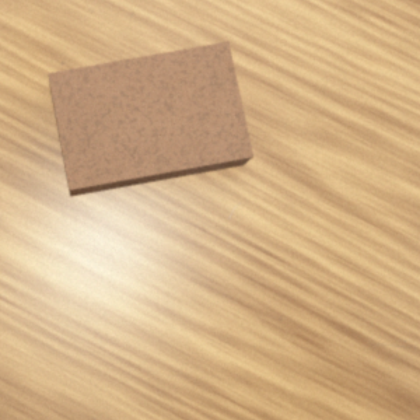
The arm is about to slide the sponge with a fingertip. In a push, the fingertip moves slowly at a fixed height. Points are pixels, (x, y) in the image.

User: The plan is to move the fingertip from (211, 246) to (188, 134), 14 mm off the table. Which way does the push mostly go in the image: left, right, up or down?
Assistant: up

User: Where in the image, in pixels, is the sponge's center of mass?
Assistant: (148, 120)

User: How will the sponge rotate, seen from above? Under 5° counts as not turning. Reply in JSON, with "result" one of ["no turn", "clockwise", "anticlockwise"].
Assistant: {"result": "anticlockwise"}
